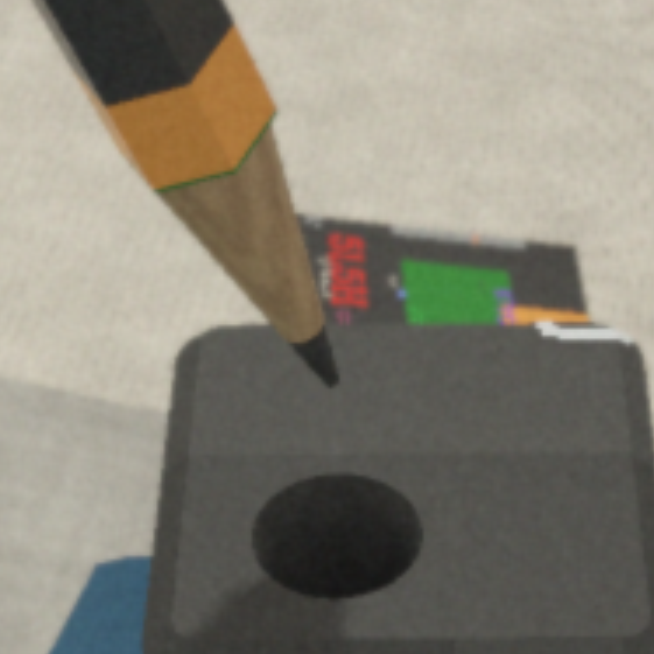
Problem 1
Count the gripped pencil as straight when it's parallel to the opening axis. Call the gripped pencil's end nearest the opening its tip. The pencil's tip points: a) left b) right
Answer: b

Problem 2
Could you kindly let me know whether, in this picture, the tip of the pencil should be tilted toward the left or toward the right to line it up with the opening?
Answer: The tip should be tilted toward the left.

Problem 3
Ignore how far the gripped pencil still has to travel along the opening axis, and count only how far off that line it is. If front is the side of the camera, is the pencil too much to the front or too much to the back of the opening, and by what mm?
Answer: Too much to the back, 3.6 mm.

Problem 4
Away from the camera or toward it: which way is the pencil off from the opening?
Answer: away

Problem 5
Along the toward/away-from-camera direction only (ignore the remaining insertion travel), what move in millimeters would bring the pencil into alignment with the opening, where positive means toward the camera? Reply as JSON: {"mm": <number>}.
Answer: {"mm": 3.6}

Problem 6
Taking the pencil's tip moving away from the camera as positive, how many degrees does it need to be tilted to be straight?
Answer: -5.6°

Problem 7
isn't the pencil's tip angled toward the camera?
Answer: no
